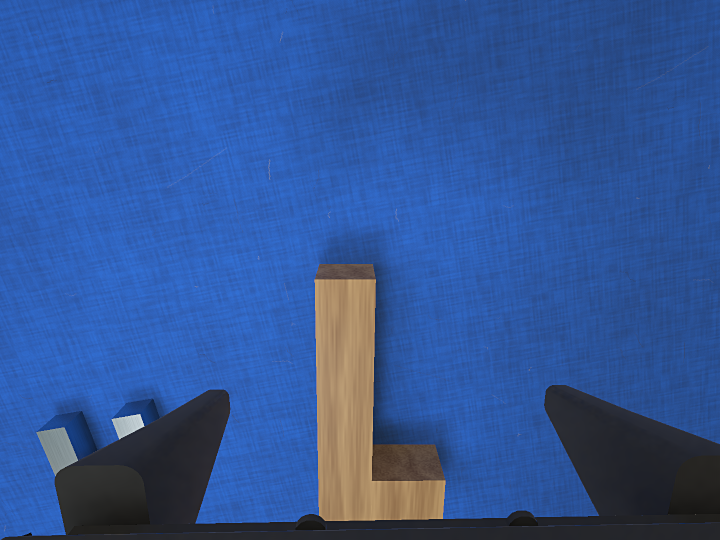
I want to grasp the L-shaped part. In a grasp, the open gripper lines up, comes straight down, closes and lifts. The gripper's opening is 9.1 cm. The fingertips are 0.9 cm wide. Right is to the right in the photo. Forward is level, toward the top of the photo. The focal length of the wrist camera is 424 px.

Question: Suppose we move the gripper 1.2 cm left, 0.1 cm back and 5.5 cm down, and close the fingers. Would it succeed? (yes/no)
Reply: no
